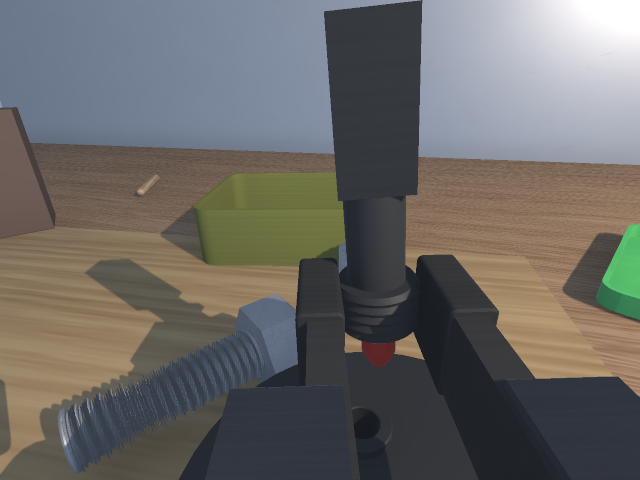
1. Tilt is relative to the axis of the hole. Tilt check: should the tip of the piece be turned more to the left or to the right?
left

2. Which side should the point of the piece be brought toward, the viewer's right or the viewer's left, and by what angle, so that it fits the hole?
The viewer's left, 4°

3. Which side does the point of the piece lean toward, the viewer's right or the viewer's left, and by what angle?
The viewer's right, 4°

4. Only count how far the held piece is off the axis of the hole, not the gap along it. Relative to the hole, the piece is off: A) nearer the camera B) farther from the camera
B

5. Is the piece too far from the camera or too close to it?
Too far from the camera, by 9.3 mm.

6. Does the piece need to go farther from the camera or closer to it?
Closer to the camera, by 9.3 mm.

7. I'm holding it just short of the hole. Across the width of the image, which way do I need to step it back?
To the left.

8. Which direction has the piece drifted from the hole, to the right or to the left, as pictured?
It has drifted to the right.
